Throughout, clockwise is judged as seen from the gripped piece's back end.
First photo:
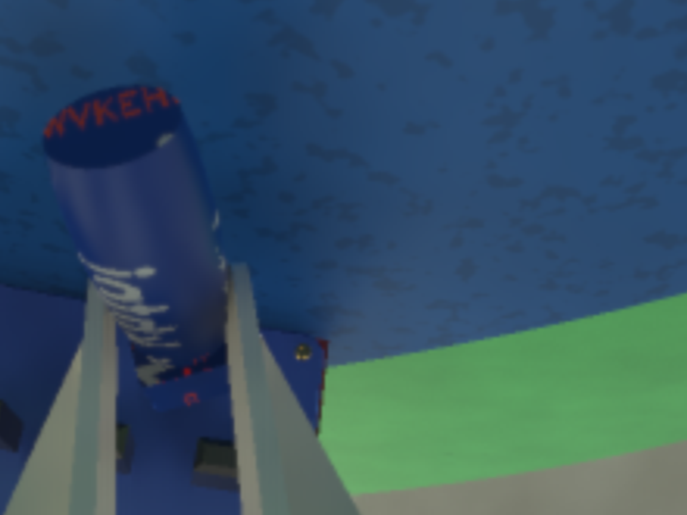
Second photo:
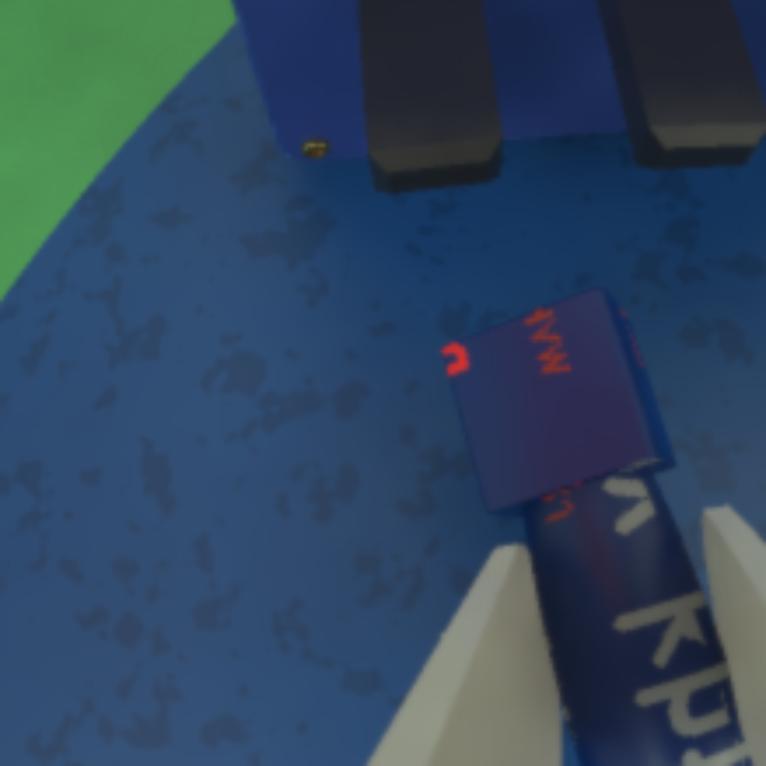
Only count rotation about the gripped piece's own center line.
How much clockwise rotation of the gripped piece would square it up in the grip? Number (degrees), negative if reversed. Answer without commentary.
+12
